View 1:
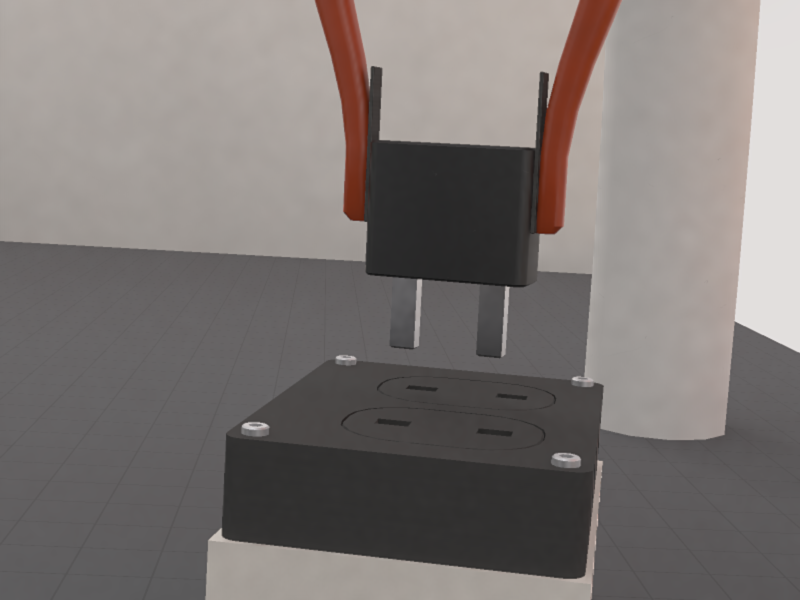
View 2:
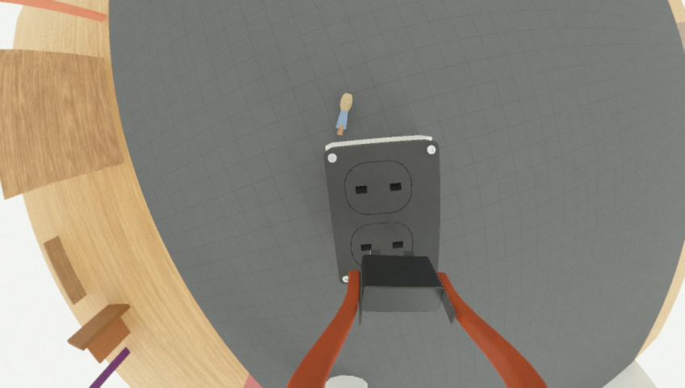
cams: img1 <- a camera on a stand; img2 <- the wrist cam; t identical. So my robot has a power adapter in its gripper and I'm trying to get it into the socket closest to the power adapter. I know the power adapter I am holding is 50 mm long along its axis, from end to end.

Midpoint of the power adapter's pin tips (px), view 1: (446, 352)
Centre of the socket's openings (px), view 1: (466, 392)
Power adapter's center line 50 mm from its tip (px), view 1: (457, 145)
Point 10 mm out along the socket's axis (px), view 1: (469, 352)
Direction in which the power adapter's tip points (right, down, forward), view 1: [-0.05, 0.99, 0.12]
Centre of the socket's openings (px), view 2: (382, 246)
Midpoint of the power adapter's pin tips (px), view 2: (391, 252)
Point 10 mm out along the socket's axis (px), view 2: (383, 253)
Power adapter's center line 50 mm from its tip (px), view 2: (402, 300)
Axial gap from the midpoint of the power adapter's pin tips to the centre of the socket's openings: 9.5 mm
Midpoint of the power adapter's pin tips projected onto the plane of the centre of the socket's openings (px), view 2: (390, 246)
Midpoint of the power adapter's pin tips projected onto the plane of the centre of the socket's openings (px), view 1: (444, 390)

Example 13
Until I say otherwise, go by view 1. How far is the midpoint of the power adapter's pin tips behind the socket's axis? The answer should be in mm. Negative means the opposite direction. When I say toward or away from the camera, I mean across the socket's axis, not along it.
1.2

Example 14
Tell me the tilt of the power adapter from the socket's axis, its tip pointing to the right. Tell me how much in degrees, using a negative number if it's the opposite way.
1

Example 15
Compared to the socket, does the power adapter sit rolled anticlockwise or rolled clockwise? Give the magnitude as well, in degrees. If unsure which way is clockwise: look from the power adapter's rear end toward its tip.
Clockwise, 8°
